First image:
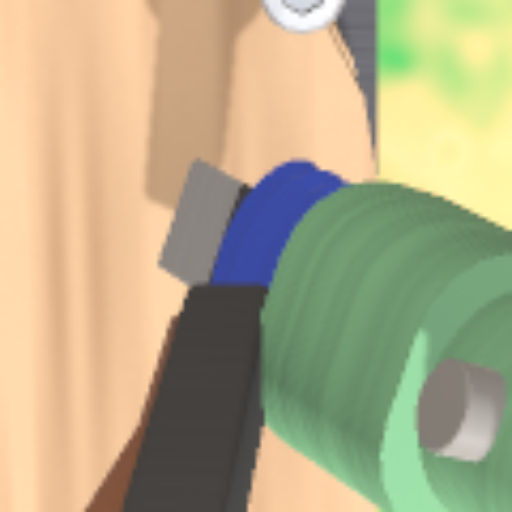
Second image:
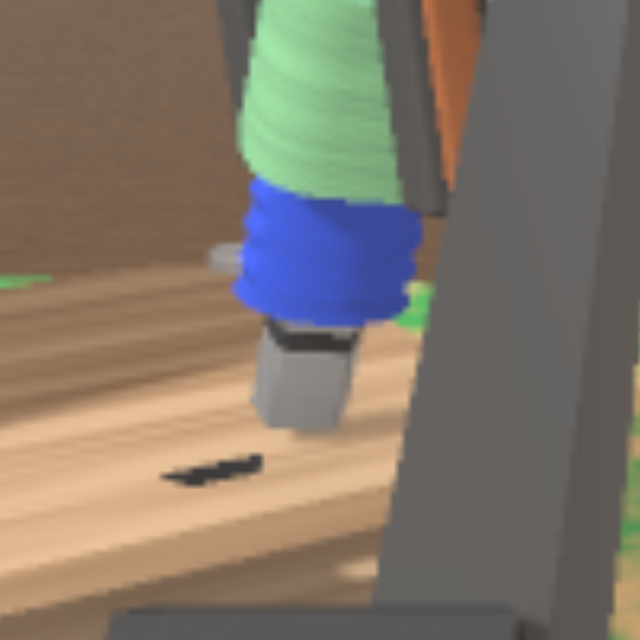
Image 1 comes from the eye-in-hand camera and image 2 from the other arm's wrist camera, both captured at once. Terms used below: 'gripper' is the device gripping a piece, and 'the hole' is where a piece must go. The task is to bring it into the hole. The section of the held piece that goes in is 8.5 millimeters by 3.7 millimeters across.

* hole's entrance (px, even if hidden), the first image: [238, 322]
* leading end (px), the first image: [195, 217]
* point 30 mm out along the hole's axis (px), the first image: [241, 459]
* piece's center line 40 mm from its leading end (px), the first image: [453, 370]
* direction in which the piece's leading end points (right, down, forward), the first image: [-0.47, -0.20, 0.86]
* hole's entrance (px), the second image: [218, 471]
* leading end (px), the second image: [299, 417]
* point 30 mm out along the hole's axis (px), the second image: [210, 127]
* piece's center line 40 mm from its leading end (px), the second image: [371, 36]
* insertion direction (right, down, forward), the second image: [-0.02, 0.99, 0.17]
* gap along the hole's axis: 2 mm
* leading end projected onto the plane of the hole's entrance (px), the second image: [299, 441]
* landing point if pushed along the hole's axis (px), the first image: [195, 209]
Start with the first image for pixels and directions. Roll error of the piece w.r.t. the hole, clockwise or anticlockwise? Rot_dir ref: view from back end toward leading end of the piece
clockwise
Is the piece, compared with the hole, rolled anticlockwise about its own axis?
no
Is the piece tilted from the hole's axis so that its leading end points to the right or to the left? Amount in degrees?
left, 23.0°
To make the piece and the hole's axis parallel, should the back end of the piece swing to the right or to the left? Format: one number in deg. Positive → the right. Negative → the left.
-23.0
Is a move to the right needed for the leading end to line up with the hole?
yes
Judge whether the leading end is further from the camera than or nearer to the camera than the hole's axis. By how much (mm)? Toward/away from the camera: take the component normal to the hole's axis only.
nearer, 9 mm
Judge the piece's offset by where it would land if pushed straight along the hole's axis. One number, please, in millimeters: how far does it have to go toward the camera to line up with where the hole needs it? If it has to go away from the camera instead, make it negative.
-9 mm
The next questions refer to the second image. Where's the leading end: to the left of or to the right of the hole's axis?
right
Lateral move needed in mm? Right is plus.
-7 mm
